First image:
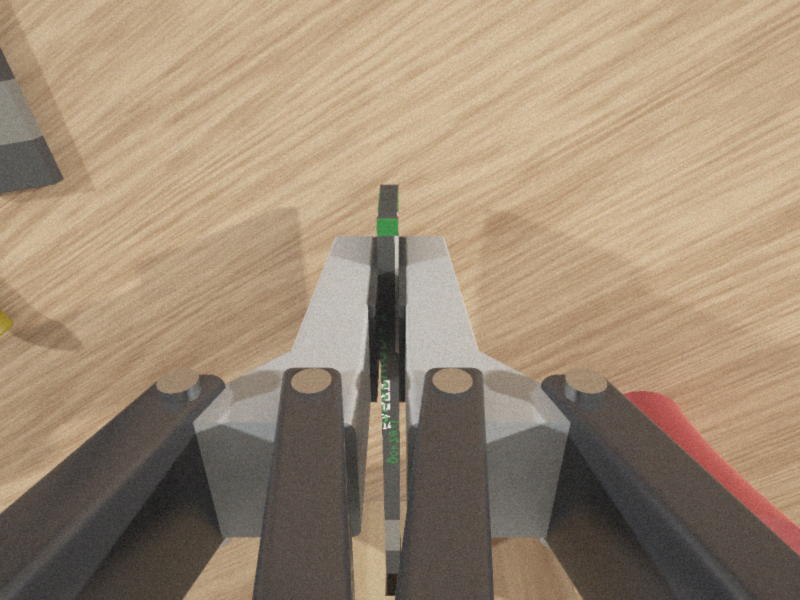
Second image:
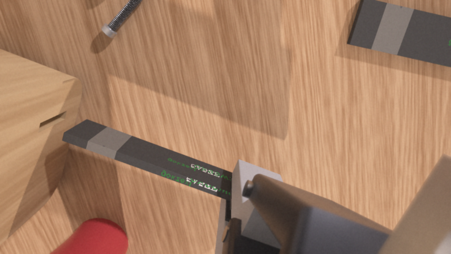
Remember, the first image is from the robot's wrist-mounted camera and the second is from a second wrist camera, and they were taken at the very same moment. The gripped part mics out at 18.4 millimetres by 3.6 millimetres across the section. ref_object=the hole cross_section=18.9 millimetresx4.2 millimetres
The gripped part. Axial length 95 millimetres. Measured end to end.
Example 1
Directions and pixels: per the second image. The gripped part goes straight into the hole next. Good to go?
Yes. It's lined up and straight, so guide it straight in.

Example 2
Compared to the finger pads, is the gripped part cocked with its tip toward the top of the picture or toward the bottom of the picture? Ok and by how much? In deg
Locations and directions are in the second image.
0°
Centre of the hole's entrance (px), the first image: [393, 562]
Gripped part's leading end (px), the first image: [393, 541]
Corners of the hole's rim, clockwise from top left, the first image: [386, 532], [400, 532], [401, 596], [385, 596]
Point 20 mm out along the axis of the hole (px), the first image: [392, 514]
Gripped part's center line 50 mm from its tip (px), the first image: [391, 396]
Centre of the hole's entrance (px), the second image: [53, 121]
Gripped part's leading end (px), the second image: [74, 129]
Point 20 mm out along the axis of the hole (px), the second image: [101, 138]
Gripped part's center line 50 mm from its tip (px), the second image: [191, 171]
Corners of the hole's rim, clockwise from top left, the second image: [40, 123], [66, 110], [64, 119], [38, 133]
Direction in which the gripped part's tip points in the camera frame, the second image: [-0.93, -0.35, -0.07]
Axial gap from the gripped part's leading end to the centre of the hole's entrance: 8.9 mm
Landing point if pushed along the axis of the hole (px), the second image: [53, 121]
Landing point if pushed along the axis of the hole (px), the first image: [393, 562]
